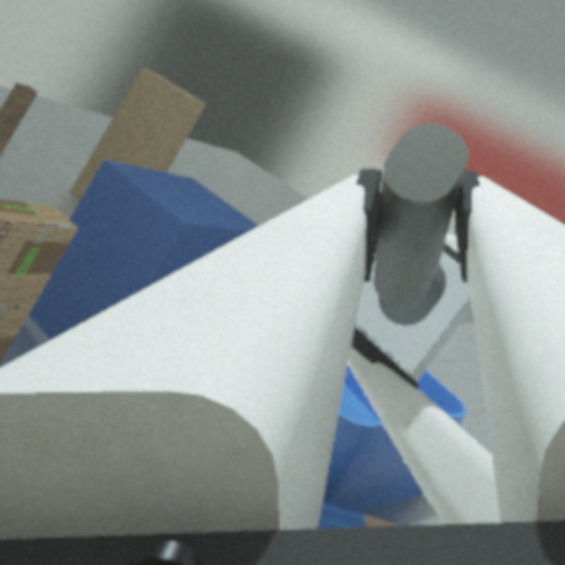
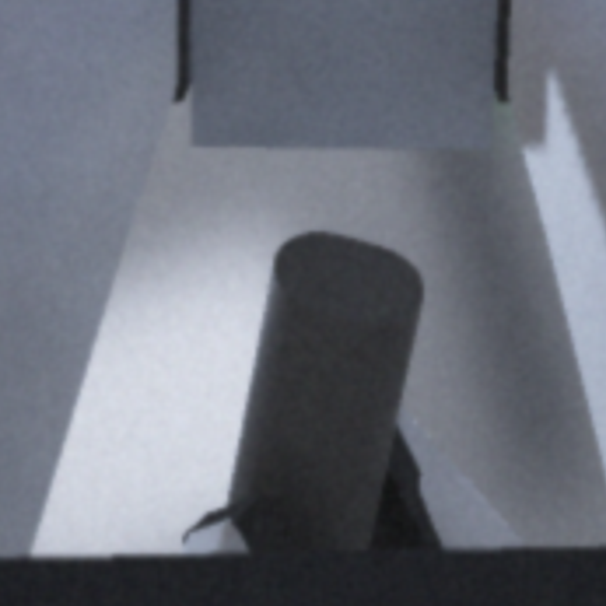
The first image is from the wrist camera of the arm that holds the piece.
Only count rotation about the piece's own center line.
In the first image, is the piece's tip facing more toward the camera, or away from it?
Away
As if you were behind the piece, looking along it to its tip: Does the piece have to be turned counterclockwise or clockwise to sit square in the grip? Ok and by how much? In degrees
Counterclockwise, 27°
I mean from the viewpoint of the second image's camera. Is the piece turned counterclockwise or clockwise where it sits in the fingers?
Counterclockwise
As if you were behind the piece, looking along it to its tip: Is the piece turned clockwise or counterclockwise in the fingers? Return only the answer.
Clockwise
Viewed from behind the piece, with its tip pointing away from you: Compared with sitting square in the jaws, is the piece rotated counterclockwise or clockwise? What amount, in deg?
Clockwise, 27°
